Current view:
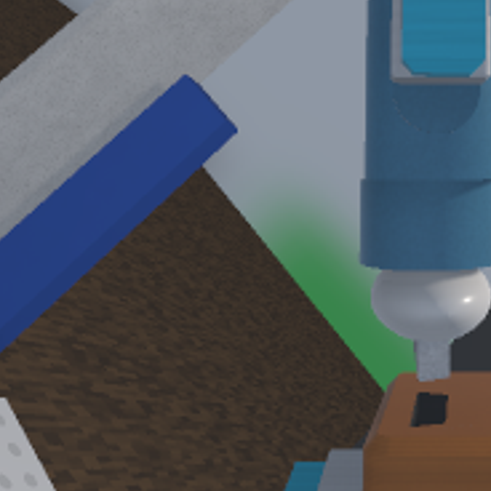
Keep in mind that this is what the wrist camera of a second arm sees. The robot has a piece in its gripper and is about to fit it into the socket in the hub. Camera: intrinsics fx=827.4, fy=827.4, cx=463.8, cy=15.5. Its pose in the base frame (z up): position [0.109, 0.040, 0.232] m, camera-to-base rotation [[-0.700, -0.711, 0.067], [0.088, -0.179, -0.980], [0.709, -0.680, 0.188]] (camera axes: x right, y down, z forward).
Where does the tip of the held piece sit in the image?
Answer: [430, 365]
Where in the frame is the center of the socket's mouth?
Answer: [430, 408]
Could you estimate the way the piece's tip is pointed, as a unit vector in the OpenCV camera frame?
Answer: [0.01, 0.98, -0.18]
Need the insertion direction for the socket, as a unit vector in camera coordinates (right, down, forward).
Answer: [0.00, 0.98, -0.21]
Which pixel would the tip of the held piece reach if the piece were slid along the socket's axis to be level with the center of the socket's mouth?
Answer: [430, 417]
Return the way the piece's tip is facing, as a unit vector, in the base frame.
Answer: [-0.72, 0.01, -0.70]
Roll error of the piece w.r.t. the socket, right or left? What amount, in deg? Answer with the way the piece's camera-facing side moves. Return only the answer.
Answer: right, 5 degrees
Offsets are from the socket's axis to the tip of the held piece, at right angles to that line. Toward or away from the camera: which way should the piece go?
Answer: Away from the camera
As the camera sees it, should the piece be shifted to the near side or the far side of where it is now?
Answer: the far side
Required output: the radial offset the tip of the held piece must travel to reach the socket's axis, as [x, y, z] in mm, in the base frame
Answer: [-0.3, -6.0, 0.1]
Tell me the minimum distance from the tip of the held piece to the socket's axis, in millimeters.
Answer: 6.0 mm
